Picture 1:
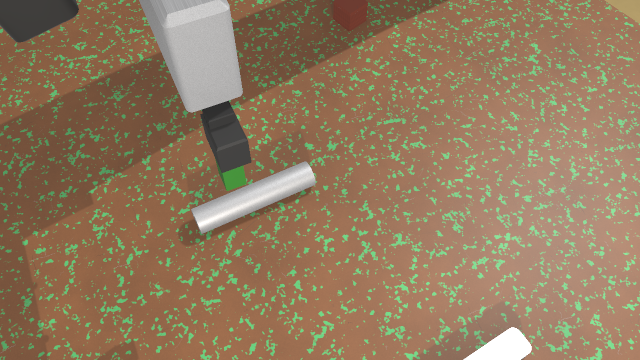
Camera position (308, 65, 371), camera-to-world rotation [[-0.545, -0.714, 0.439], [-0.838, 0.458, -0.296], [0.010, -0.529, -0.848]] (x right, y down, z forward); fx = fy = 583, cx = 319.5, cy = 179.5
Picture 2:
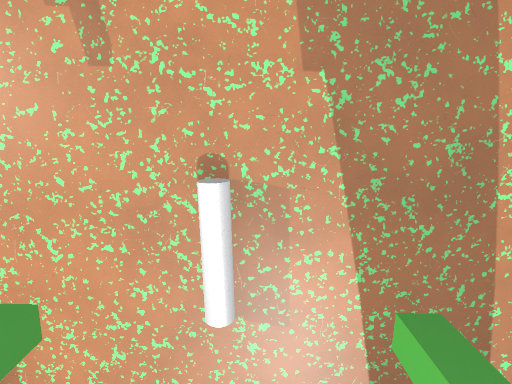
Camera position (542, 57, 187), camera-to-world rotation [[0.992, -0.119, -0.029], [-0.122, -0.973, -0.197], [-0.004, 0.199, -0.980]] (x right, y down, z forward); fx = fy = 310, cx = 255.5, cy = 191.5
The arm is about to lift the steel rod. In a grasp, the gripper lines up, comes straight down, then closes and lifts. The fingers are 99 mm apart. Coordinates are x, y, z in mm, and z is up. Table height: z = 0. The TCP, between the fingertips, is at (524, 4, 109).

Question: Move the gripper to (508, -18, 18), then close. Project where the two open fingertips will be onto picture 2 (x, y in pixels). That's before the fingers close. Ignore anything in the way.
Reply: (131, 263) and (300, 267)

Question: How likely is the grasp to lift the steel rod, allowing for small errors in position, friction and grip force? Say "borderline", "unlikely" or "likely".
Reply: unlikely

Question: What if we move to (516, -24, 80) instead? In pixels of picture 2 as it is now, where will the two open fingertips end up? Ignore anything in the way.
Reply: (91, 341) and (343, 347)

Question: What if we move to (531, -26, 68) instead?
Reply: (140, 324) and (370, 329)

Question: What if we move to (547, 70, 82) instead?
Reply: (114, 82) and (420, 90)

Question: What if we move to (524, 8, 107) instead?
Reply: (43, 305) and (389, 313)
